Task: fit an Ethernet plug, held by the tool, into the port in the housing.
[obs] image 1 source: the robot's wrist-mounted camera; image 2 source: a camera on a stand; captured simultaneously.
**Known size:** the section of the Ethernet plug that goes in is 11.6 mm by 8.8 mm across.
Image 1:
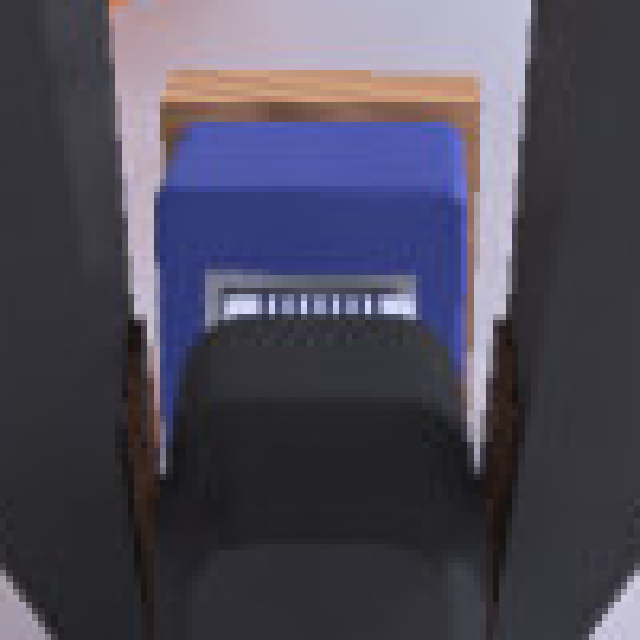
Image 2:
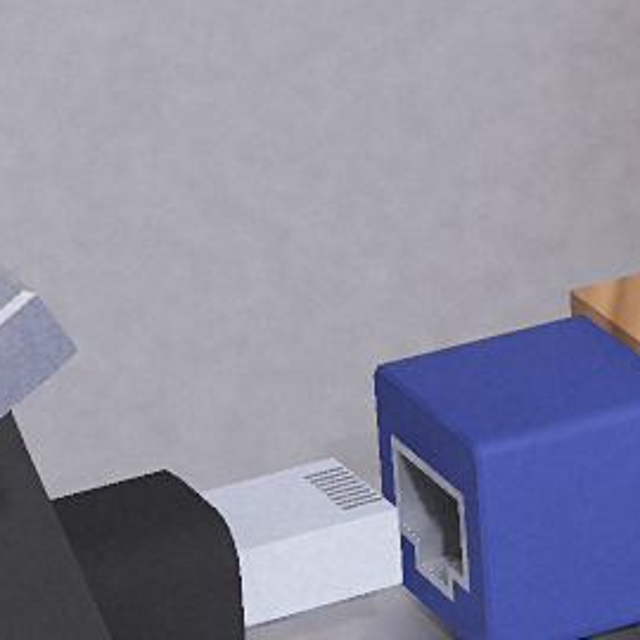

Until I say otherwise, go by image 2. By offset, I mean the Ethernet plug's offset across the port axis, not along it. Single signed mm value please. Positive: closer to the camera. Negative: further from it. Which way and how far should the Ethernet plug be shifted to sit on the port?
-1.3
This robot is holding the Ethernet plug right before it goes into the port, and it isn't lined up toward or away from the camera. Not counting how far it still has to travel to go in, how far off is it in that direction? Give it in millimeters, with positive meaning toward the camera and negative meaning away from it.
+1.3 mm
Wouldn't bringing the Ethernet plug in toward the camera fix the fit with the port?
No
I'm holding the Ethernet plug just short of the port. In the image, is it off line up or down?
up
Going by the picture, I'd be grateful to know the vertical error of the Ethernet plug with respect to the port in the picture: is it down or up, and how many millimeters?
Up, 0.8 mm
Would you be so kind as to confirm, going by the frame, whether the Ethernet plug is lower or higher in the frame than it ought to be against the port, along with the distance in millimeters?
Higher, 0.8 mm
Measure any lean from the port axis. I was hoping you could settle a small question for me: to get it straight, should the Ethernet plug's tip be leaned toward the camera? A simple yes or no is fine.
Yes
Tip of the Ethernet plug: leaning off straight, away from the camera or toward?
Away
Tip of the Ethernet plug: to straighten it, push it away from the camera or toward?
Toward
